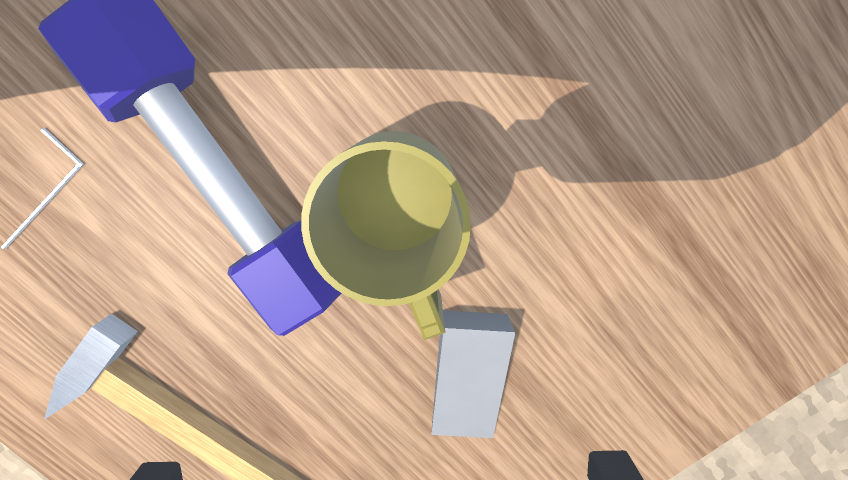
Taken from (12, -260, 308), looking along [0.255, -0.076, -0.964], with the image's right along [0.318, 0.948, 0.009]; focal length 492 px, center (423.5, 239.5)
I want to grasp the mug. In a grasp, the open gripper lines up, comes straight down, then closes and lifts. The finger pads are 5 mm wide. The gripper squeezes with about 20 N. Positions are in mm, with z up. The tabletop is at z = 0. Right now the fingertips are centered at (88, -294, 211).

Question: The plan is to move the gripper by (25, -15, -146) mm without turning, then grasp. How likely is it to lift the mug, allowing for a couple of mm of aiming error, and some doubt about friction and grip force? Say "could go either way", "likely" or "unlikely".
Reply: likely
